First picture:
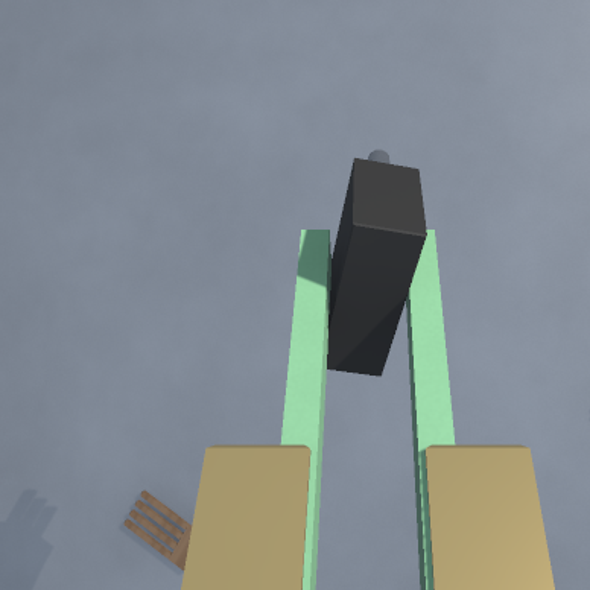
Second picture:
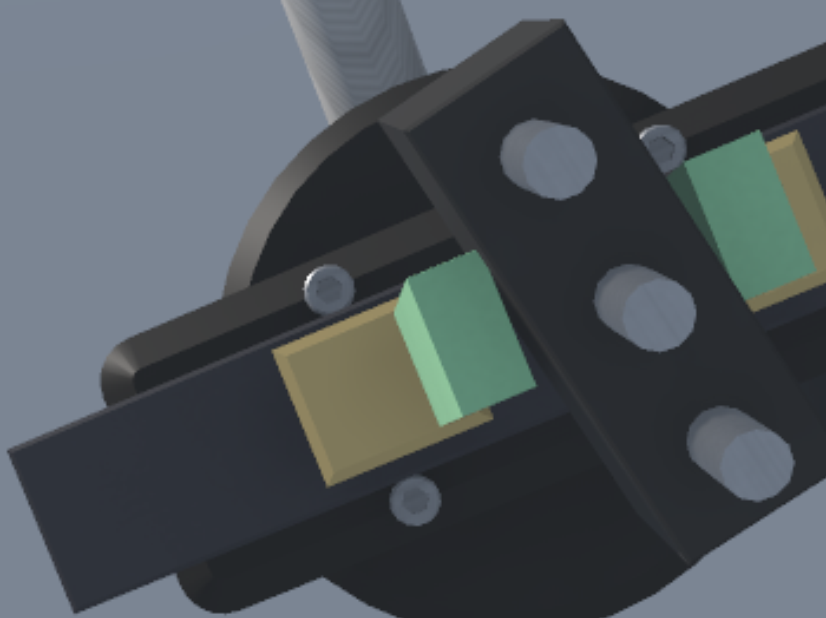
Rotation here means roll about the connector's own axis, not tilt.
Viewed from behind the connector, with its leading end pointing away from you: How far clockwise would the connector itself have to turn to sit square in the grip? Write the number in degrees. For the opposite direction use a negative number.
-12
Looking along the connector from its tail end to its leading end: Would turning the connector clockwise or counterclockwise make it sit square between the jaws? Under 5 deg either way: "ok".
counterclockwise
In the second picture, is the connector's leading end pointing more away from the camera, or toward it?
toward
